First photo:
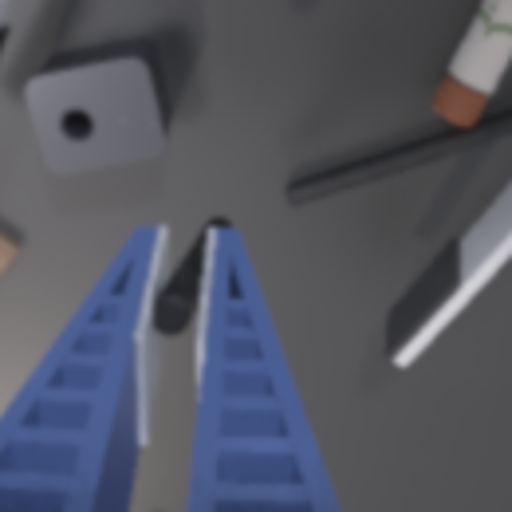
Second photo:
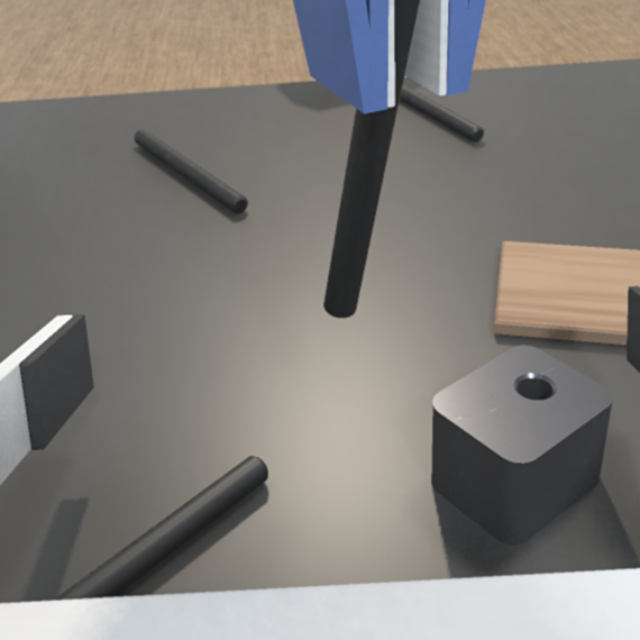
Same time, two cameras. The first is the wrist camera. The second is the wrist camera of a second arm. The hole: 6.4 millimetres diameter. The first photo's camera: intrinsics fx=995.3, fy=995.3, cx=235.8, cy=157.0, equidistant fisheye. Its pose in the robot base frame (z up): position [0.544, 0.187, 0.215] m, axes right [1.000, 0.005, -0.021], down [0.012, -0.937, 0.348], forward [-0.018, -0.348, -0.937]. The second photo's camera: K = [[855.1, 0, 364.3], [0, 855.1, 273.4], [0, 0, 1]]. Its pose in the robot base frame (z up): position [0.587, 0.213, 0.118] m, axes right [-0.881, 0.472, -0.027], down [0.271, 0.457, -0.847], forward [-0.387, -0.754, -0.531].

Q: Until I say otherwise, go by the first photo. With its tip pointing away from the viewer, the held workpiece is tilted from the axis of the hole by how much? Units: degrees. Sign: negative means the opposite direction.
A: 13.4
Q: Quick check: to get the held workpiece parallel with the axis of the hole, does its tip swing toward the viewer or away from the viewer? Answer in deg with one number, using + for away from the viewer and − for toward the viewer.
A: -13.4
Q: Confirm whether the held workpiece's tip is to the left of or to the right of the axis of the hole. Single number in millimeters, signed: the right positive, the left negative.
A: 34
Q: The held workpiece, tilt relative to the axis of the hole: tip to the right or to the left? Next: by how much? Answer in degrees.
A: Right, 7.5°
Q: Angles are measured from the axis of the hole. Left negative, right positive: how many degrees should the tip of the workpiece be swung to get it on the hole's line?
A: -7.5°
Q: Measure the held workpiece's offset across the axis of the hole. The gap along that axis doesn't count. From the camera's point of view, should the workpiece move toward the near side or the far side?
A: Toward the near side.
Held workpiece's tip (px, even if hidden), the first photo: (219, 229)
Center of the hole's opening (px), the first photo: (76, 125)
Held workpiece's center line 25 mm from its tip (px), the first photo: (205, 253)
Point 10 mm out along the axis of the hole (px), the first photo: (68, 140)
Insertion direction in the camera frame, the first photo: [0.02, -0.35, 0.94]
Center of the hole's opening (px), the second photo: (535, 386)
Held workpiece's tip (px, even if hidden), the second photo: (339, 309)
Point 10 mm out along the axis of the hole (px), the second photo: (539, 341)
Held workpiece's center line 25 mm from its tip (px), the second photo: (361, 191)
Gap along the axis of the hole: 18 mm
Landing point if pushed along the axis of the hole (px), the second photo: (343, 394)
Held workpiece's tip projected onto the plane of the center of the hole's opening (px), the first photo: (222, 193)
